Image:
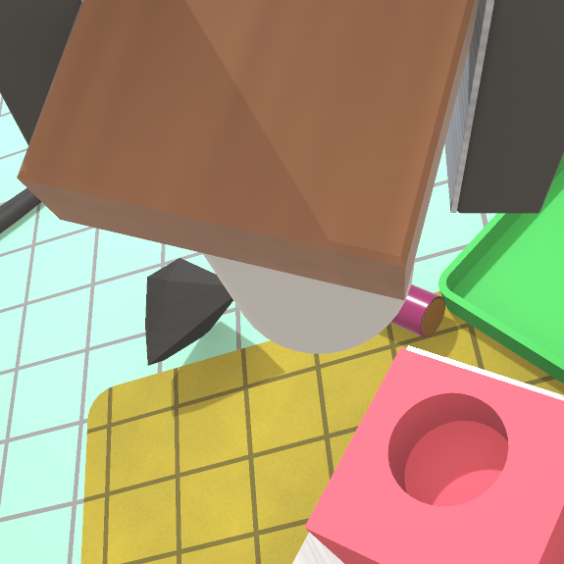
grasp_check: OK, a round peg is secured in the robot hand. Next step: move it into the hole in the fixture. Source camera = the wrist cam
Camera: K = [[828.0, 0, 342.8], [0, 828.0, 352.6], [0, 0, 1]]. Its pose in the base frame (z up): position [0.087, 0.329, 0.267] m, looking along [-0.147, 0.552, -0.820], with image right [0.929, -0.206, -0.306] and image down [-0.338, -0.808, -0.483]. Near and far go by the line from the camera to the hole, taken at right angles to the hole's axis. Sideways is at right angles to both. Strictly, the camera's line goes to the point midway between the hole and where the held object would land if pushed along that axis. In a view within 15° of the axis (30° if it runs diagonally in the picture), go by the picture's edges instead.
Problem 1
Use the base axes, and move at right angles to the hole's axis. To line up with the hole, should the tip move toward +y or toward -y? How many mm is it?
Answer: 2 mm +y
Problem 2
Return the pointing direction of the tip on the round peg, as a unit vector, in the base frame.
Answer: [-0.16, 0.35, -0.92]
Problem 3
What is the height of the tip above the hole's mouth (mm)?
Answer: 72
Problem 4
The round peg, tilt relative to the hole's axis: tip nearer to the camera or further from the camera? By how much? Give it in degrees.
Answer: 22° further
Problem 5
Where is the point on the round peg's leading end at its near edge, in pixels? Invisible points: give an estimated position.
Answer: [360, 344]
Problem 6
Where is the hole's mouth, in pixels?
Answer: [446, 447]
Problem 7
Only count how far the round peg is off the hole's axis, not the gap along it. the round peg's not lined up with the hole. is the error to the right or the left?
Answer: to the left
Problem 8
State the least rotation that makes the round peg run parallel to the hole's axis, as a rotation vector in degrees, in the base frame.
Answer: [-20, -10, 0]
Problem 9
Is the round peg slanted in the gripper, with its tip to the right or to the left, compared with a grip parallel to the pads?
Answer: Right
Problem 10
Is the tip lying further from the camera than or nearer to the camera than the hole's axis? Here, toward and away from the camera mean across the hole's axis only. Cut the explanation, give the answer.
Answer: Nearer
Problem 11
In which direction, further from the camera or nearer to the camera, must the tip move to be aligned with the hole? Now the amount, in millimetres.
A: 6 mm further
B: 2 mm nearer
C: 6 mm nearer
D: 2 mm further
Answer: D
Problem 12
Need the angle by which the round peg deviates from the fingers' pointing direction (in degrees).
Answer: 18
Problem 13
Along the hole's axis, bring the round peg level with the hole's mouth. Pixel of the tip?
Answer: [435, 463]
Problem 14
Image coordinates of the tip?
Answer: [320, 263]
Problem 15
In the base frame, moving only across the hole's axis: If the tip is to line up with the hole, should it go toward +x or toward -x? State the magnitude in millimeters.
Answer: 3 mm +x
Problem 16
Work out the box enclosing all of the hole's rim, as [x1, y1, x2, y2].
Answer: [388, 393, 508, 506]
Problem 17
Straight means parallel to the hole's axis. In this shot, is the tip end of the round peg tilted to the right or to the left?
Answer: It's tilted to the left.
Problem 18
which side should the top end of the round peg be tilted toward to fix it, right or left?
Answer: left
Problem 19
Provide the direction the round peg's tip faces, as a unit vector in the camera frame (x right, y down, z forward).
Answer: [0.06, 0.22, 0.97]
